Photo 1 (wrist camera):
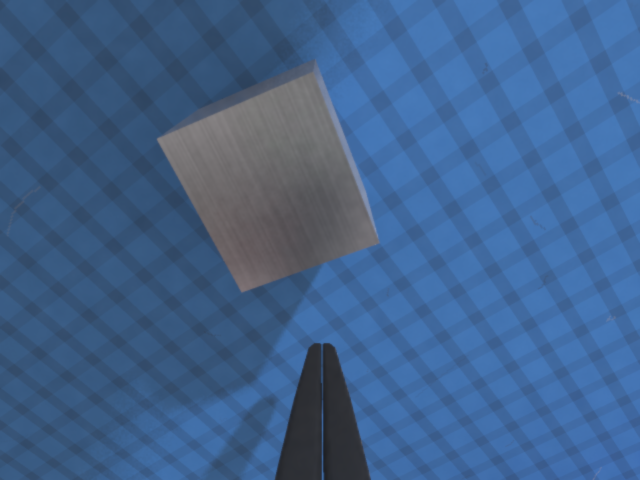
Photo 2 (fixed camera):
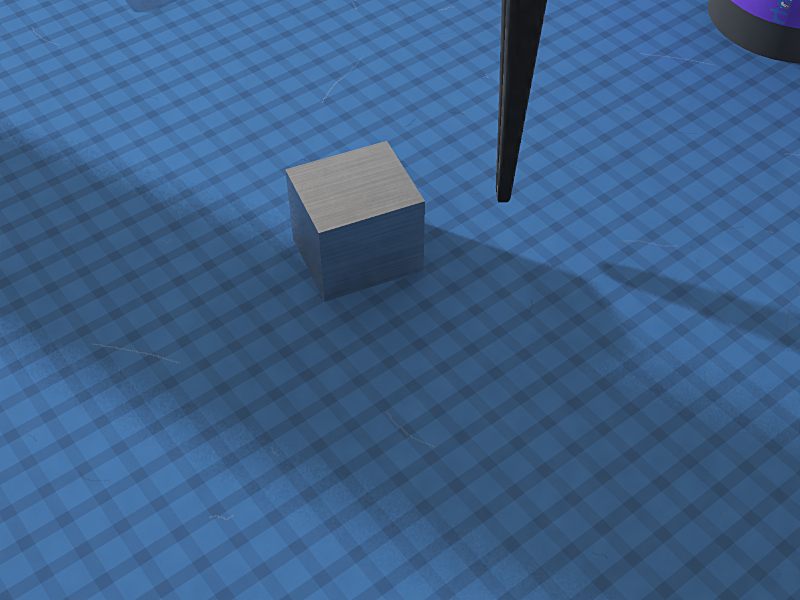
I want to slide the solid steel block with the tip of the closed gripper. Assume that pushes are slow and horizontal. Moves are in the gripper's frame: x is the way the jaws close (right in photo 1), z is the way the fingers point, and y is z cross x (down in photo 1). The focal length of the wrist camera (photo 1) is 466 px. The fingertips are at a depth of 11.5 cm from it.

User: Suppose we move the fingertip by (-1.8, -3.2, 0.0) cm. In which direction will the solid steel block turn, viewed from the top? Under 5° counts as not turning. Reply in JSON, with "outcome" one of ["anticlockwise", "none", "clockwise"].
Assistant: {"outcome": "clockwise"}

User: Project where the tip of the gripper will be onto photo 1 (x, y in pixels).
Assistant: (236, 228)

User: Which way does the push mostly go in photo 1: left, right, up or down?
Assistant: up

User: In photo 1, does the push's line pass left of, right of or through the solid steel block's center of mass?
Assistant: Left of it
